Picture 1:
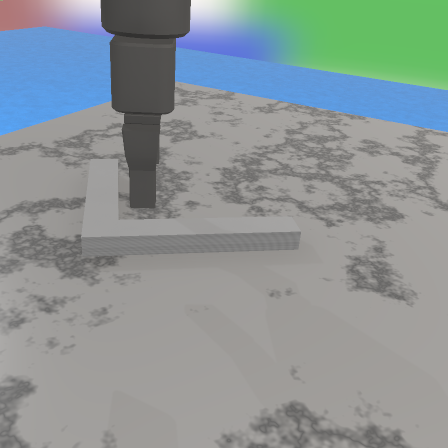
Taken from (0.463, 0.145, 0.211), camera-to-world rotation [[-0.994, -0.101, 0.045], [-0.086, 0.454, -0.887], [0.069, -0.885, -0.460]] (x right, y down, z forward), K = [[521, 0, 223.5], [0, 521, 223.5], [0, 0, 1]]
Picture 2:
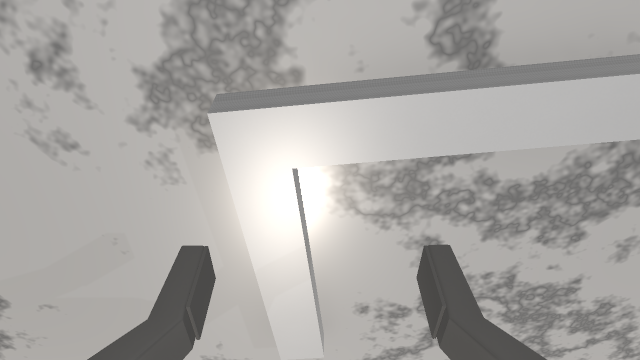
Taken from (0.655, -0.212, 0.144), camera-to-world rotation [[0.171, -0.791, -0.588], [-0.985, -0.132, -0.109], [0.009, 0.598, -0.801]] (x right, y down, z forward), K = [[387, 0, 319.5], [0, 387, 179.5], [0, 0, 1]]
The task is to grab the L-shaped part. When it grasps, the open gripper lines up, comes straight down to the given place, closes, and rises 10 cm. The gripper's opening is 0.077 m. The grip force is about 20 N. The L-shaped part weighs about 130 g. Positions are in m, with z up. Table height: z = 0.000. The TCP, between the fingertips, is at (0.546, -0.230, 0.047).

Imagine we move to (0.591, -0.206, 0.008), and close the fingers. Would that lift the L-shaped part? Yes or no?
No
